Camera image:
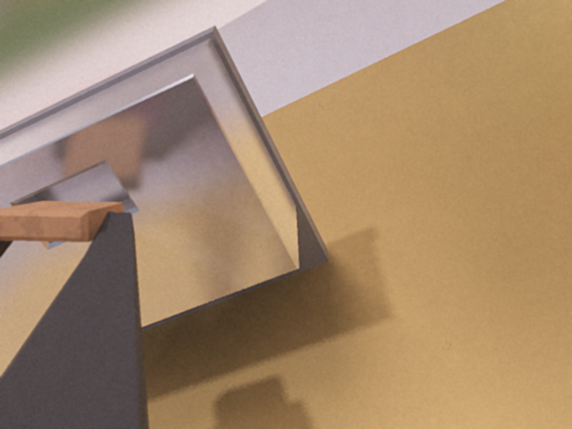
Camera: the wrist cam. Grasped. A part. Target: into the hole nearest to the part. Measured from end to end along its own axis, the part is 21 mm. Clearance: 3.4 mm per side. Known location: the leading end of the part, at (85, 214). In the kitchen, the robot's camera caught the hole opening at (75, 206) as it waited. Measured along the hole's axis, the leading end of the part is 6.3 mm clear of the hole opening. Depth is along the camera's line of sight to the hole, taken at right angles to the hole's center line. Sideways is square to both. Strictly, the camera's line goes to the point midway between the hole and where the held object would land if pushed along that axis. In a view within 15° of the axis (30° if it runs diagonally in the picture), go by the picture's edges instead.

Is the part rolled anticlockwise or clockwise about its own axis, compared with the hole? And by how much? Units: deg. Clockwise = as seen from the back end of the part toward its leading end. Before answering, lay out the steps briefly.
Across its leading end, its midline runs from (85, 205) to (85, 222)
Matched to the hole, that would run from (81, 206) to (89, 222)
So it's rolled about 25° clockwise
Answer: clockwise, 25°
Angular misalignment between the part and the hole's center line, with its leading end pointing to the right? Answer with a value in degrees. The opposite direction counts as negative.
+16
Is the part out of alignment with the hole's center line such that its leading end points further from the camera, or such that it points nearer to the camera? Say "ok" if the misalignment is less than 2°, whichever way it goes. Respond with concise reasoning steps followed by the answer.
Leading end at (85, 214)
20 mm back along its center line: (42, 225)
If it were straight, that would be at (53, 267)
The difference has a component of 26.0 px nearer to the camera
At about 4.33 px/mm, that's 26.0 / 4.33 = 6.0 mm
Its back end leans asin(6.0 / 20) = 17° that way, so its leading end points further from the camera
Answer: further
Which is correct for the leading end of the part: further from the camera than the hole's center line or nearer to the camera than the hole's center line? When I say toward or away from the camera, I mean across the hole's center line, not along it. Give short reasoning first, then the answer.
Leading end at (85, 214), hole at (75, 206)
Gap along the axis ≈ 6.3 mm
Pushed straight in, it lands at (93, 200)
Its miss has a component of 14.9 px nearer to the camera
Scale that way ≈ 3.68 px/mm
Offset = 14.9 / 3.68 = 4.0 mm
Answer: nearer
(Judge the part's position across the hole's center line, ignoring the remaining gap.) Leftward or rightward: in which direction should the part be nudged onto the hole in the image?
Leftward
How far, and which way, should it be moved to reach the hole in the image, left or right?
2.7 mm left
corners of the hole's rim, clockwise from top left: (15, 204), (104, 164), (134, 209), (48, 245)
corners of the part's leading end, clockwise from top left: (50, 205), (120, 206), (120, 223), (50, 222)
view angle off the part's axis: 23°
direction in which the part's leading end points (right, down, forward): [0.04, -0.11, 0.99]
